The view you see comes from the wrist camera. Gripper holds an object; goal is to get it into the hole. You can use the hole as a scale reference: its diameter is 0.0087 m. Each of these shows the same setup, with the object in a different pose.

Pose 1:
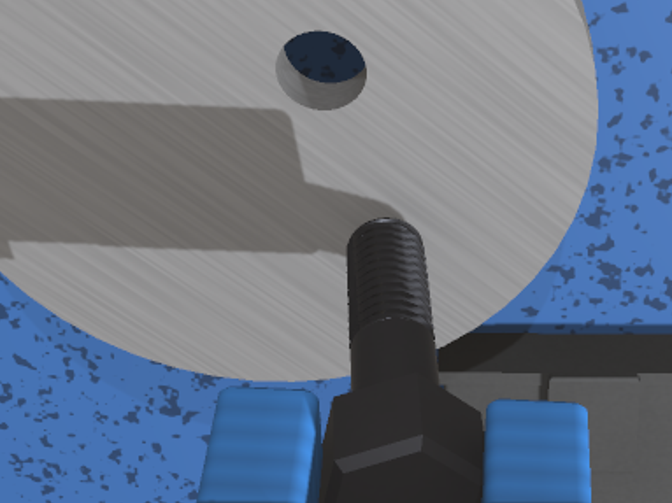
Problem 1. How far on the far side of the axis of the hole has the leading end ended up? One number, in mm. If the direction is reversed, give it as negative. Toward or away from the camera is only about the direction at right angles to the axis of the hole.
17.8
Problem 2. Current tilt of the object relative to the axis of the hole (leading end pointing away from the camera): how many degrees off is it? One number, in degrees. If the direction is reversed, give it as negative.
2
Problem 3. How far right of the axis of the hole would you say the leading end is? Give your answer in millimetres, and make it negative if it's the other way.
9.2
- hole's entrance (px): x=321, y=71

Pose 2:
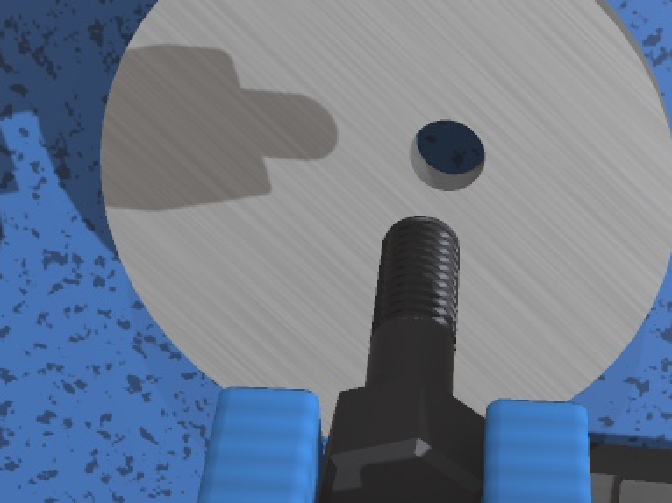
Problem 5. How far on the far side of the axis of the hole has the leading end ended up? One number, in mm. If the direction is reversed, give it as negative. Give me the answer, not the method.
2.2
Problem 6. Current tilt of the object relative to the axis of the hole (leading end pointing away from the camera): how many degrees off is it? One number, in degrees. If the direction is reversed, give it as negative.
-10
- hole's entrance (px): x=447, y=155

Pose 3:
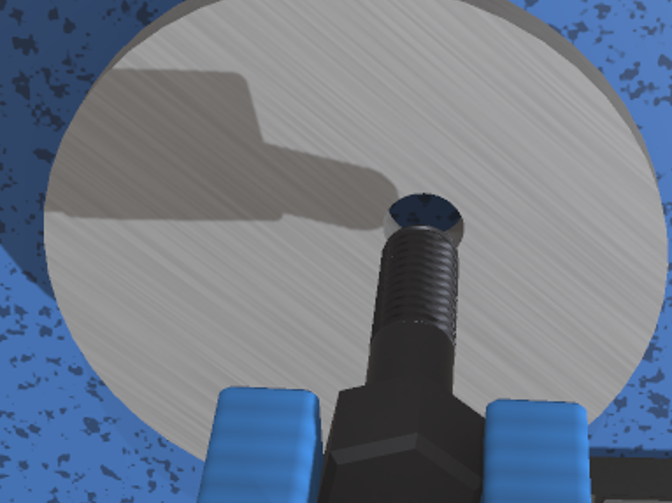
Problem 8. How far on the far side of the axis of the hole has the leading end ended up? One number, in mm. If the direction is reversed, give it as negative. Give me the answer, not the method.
-1.5
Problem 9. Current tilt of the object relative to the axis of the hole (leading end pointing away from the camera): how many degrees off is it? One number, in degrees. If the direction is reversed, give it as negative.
-1
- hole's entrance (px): x=423, y=227

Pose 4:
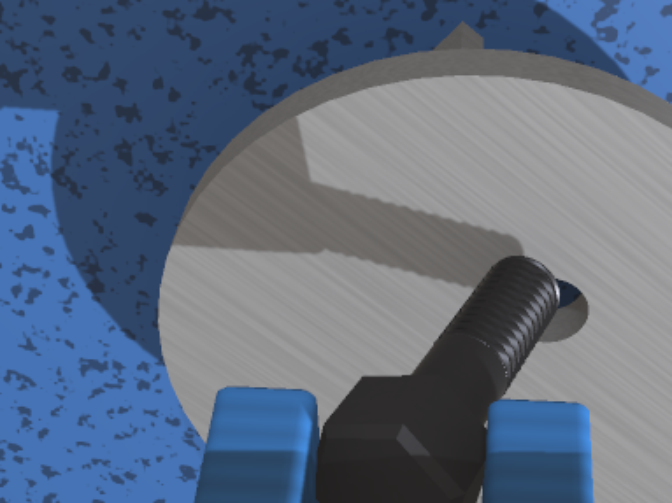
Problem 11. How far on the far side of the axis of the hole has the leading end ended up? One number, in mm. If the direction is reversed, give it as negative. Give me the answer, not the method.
-5.4
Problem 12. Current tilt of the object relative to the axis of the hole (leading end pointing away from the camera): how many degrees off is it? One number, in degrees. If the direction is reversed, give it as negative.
9
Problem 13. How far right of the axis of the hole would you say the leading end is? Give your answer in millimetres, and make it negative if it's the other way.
-2.2
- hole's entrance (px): x=547, y=310

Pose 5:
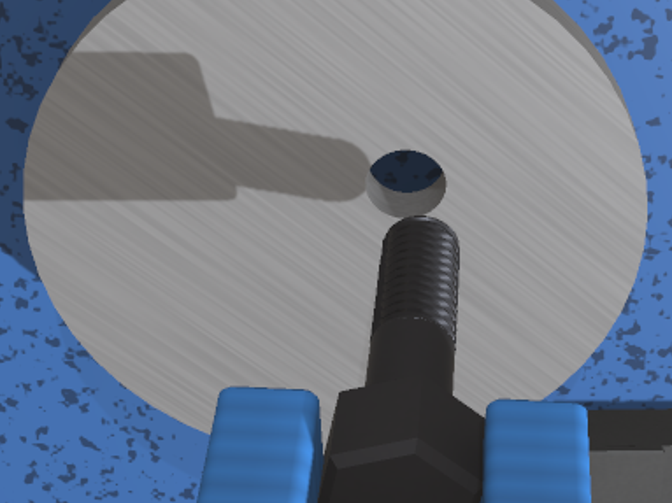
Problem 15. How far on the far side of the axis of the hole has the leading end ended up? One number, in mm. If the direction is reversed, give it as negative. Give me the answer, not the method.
0.7
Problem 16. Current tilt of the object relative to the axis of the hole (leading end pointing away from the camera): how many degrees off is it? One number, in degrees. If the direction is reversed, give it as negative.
-3
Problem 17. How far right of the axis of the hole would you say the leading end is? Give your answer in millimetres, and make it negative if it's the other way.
1.7
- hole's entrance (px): x=405, y=184

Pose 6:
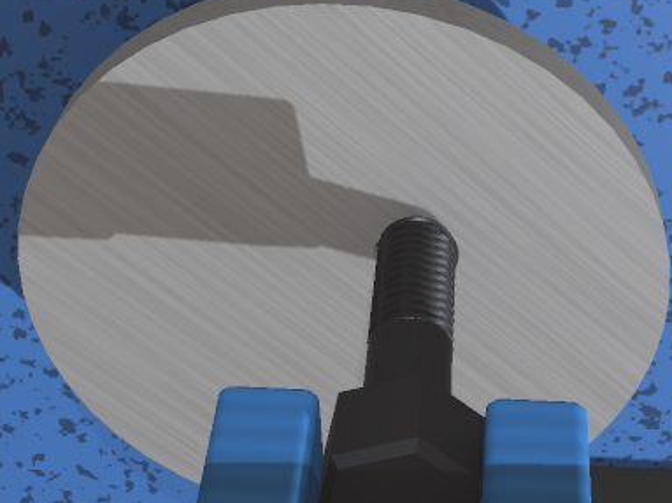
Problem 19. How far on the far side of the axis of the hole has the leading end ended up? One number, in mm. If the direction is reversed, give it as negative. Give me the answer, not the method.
-1.9
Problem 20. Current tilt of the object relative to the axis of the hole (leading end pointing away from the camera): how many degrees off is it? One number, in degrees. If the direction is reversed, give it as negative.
0
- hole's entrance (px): x=416, y=254

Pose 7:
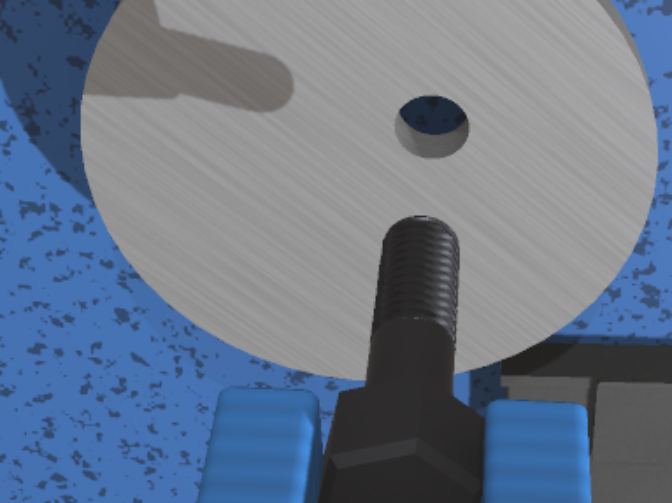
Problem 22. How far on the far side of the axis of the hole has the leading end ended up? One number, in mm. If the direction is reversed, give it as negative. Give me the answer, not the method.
0.0
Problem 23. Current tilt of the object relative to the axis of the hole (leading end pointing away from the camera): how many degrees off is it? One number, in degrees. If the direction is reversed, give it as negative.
0
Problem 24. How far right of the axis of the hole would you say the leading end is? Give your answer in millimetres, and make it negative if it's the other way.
0.0
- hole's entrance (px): x=431, y=127

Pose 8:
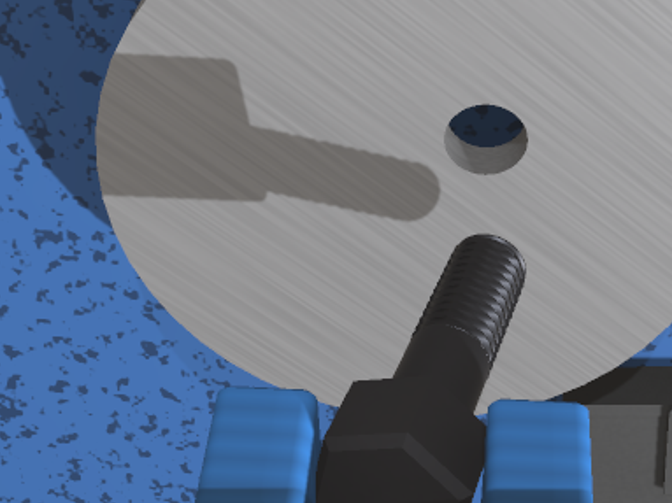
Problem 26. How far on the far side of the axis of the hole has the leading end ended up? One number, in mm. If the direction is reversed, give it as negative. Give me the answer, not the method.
8.9
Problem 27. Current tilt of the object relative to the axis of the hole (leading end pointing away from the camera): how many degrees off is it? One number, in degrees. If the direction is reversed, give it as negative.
4
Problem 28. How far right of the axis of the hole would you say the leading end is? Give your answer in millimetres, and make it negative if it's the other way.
0.6
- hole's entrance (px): x=485, y=140
